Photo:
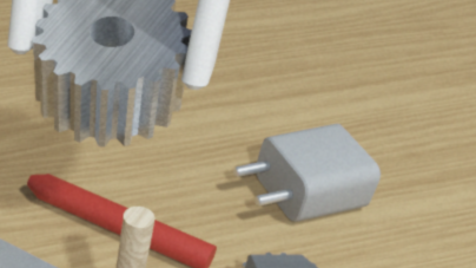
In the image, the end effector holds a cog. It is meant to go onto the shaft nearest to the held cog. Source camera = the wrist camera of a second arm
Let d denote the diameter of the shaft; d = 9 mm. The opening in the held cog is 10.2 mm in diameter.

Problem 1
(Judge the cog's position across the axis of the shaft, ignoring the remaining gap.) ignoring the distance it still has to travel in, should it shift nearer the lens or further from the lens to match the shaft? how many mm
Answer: further from the lens, 7.3 mm
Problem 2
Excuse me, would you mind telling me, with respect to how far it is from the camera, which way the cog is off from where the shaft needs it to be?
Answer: Too near the camera
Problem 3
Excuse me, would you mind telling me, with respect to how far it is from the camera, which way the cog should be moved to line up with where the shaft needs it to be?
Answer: Farther from the camera
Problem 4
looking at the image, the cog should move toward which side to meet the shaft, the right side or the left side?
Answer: the right side
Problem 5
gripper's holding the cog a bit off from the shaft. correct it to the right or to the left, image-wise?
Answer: to the right
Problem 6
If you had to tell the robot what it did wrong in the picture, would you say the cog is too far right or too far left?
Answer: I'd say it's too far left.
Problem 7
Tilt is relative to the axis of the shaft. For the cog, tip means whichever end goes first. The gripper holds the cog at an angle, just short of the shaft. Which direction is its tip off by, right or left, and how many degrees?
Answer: Right, 1.9 degrees
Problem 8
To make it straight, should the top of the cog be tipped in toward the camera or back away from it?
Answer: It should be tipped 11.2 degrees back away from the camera.
